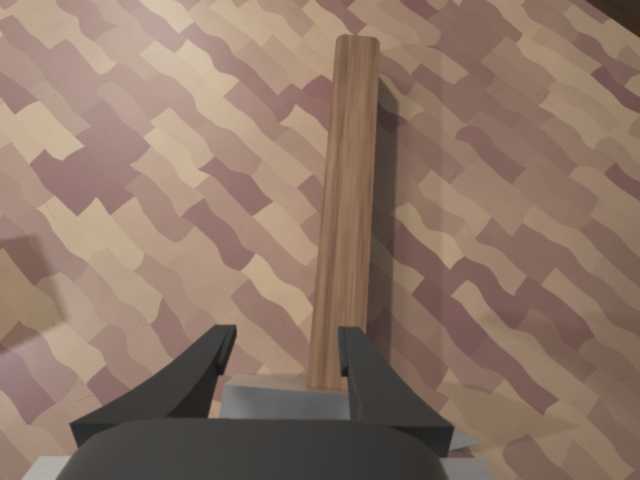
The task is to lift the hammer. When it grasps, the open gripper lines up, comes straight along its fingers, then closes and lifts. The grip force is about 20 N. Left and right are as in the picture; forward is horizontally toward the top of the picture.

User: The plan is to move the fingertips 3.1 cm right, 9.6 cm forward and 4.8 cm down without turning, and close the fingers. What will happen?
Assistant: It swings in the fingers, since they grip too far from its center of mass.

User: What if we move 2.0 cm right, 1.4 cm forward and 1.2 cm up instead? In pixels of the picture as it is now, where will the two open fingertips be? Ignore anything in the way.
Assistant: (293, 286) and (400, 288)

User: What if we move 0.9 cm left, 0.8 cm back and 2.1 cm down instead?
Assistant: (226, 346) and (312, 348)

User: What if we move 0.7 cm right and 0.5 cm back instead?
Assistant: (256, 344) and (358, 345)
